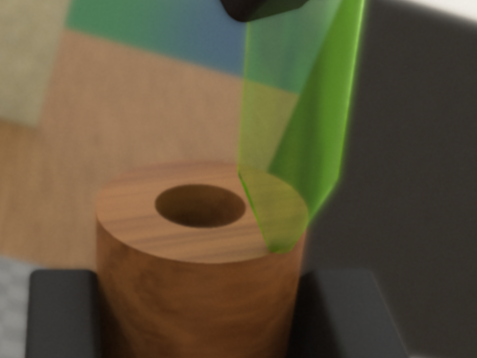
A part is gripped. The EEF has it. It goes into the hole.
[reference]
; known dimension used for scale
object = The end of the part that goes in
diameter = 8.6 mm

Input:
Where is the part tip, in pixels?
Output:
(279, 247)

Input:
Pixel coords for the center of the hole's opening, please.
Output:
(199, 205)

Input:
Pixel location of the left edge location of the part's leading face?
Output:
(267, 246)

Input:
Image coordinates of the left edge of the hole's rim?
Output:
(155, 201)

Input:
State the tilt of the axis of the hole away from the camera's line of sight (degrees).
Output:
61°

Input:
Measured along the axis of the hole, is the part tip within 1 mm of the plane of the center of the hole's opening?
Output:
Yes

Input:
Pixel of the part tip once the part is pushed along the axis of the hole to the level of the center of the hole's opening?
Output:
(279, 249)

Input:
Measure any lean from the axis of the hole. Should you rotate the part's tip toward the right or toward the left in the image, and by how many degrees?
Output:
Toward the left, 2°

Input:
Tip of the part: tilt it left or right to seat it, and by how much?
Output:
Left by 2°

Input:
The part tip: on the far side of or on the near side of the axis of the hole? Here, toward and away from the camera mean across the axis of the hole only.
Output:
Near side

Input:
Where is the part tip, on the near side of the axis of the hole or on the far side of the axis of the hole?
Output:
Near side

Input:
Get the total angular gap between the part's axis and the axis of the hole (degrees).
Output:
2°
